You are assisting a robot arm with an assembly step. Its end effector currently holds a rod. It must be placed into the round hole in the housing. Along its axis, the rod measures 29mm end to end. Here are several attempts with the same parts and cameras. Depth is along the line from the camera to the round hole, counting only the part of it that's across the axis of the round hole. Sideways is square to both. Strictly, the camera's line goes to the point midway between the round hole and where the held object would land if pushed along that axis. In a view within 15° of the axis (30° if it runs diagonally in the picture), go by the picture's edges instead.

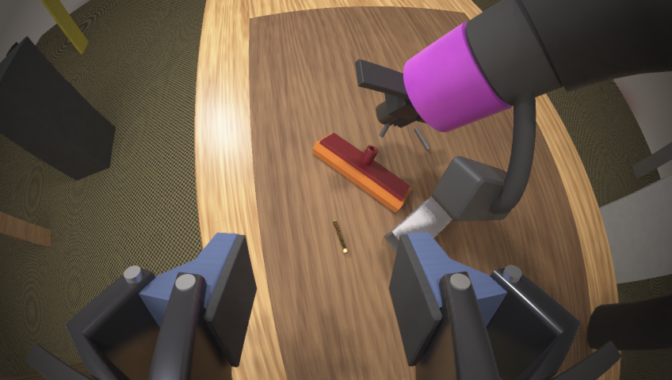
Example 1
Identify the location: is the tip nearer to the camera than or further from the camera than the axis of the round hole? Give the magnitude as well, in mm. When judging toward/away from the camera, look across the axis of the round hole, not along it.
0.4 mm nearer

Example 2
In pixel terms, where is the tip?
(381, 135)

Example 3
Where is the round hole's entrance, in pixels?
(373, 148)

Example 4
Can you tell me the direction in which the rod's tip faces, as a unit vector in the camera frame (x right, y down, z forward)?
[-0.35, 0.69, 0.64]

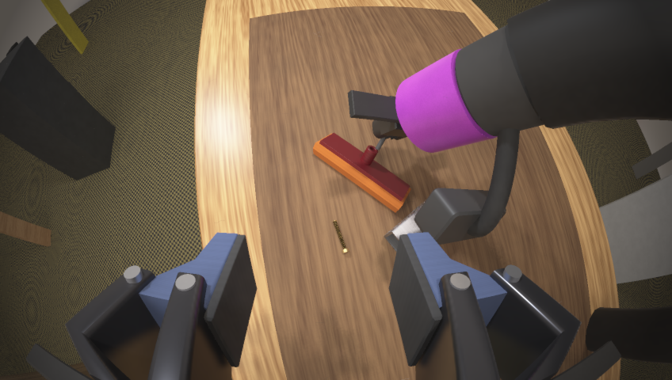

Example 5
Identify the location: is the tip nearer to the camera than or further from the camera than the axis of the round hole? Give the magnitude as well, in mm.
1.7 mm further

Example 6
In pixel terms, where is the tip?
(377, 148)

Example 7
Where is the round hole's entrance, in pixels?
(373, 148)

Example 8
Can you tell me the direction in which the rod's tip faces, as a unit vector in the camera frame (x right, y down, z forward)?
[-0.40, 0.76, 0.51]

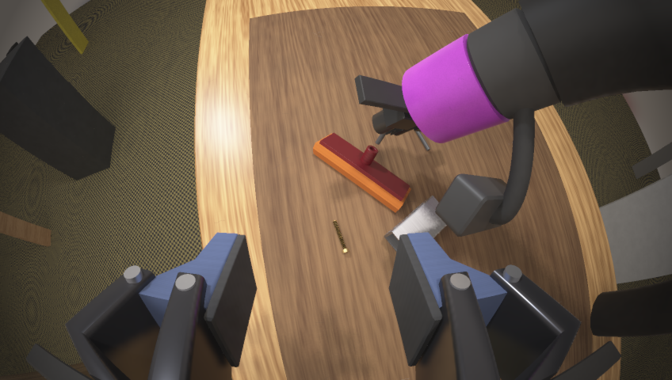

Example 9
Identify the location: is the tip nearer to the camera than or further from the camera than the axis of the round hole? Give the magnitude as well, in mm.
1.5 mm nearer

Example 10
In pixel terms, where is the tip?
(377, 142)

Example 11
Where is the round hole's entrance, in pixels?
(373, 148)

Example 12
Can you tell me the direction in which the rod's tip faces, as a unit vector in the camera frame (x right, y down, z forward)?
[-0.33, 0.59, 0.74]

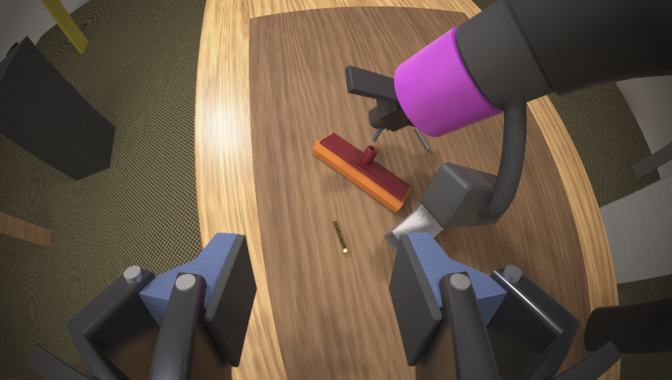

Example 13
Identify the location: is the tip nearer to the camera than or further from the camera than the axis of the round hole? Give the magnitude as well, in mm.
3.4 mm nearer

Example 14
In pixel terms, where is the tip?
(373, 140)

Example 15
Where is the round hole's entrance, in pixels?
(373, 148)

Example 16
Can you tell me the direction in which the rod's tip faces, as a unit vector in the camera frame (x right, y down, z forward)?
[-0.37, 0.70, 0.61]

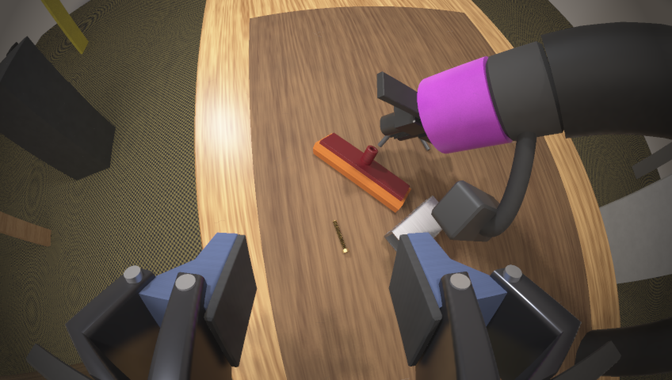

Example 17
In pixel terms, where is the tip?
(379, 145)

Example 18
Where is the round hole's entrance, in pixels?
(373, 148)

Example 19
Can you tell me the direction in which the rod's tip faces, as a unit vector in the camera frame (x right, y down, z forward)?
[-0.52, 0.62, 0.59]

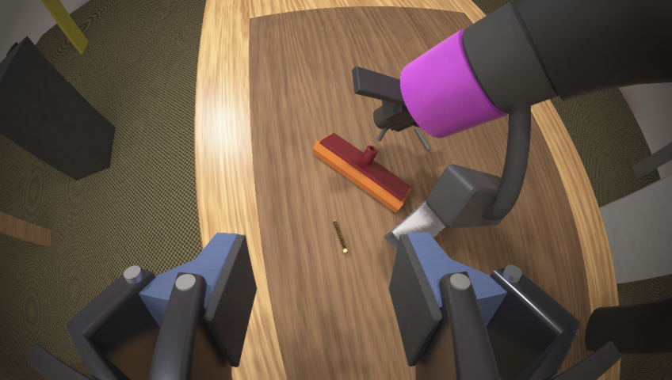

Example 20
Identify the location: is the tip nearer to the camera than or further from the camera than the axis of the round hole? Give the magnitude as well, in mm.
0.4 mm nearer

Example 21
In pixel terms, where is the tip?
(378, 139)

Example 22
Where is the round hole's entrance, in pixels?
(373, 148)

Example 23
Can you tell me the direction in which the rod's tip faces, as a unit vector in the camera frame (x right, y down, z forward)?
[-0.35, 0.69, 0.63]

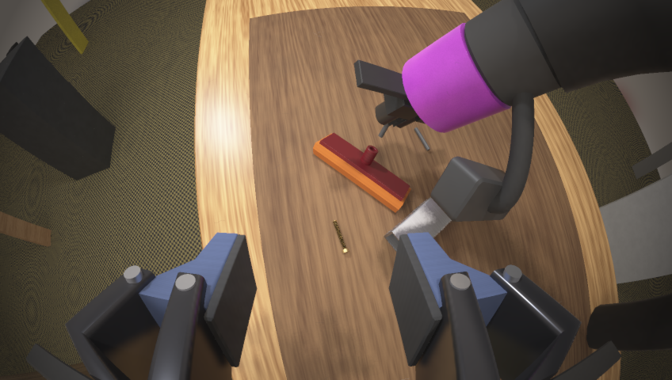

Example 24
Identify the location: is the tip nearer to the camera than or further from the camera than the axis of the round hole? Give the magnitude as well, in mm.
0.0 mm

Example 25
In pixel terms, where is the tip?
(380, 136)

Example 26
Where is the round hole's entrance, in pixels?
(373, 148)

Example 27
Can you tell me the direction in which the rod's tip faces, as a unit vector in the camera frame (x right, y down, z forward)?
[-0.35, 0.69, 0.63]
